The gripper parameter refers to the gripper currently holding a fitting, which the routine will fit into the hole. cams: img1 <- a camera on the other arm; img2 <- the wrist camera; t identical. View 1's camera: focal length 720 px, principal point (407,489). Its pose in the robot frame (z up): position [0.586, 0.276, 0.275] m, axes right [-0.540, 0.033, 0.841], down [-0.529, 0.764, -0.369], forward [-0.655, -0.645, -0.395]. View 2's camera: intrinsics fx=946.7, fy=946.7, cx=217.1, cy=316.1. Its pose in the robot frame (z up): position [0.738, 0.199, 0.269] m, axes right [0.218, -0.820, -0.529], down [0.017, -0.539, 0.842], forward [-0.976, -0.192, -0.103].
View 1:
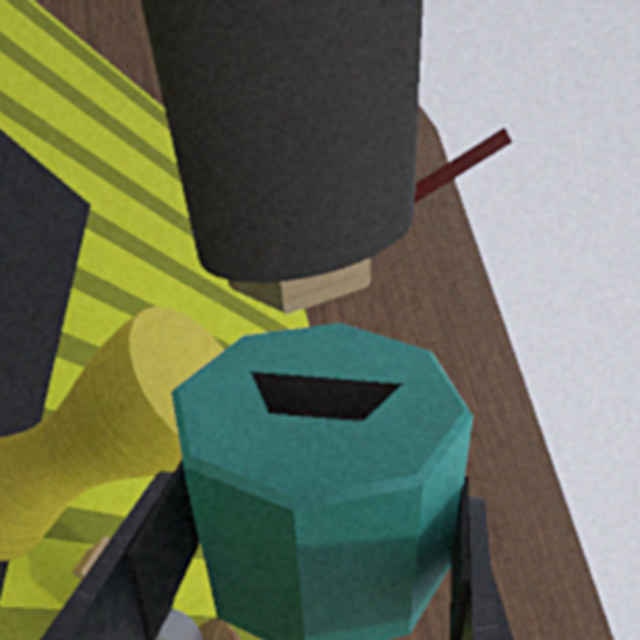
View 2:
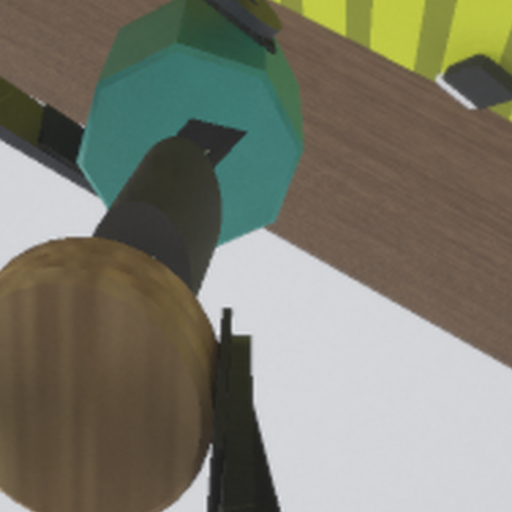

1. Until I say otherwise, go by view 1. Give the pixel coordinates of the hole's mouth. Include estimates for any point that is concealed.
(321,397)

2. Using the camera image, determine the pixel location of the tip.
(314,284)

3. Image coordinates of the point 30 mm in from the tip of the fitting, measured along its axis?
(297,76)

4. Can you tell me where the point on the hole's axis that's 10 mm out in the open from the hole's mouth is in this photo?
(319,347)

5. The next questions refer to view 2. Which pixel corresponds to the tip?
(182,199)

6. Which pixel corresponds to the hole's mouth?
(189,158)

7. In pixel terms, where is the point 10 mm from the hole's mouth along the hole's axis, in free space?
(186,177)

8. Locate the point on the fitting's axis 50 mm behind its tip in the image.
(127,307)

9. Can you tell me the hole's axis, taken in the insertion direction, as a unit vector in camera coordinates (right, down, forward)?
[0.04, -0.56, 0.83]

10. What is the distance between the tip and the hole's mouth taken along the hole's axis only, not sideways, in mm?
22 mm

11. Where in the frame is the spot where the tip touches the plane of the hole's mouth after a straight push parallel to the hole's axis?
(189,156)

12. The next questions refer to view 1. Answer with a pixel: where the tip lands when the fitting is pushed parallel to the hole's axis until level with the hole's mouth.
(318,397)

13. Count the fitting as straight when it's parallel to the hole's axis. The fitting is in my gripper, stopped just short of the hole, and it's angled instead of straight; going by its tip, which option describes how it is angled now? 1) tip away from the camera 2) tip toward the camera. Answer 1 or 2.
1

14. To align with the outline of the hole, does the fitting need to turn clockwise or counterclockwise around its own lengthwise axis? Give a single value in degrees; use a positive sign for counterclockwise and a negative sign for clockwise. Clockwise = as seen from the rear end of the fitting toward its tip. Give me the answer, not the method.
-36

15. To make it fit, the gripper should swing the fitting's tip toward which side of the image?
Left

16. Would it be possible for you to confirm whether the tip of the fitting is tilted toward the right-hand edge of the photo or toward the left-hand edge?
It is tilted toward the right-hand edge.

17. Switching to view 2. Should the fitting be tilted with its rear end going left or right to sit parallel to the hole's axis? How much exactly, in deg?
right, 7°

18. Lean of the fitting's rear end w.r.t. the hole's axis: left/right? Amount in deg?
left, 7°
